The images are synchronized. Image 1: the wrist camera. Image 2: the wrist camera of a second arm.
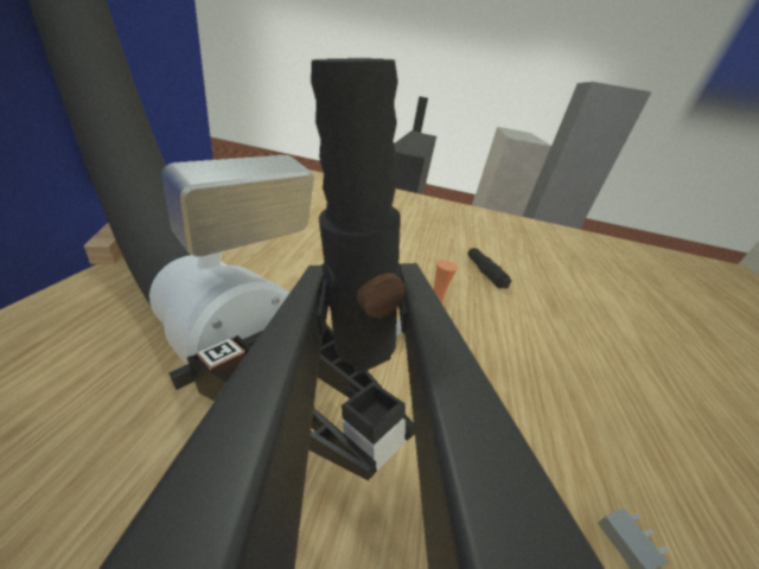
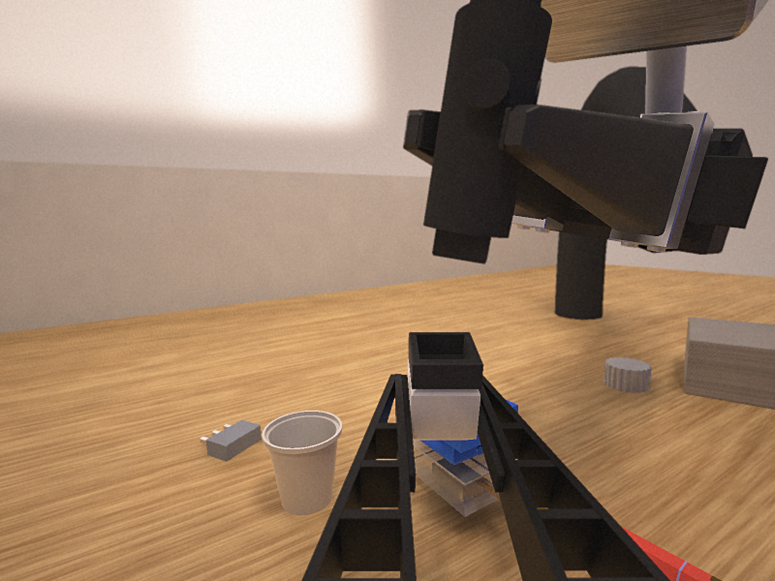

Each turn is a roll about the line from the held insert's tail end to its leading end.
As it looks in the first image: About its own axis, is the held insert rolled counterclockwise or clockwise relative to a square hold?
counterclockwise

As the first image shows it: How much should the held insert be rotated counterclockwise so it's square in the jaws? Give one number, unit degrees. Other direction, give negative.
-29

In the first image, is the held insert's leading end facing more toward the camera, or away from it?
away
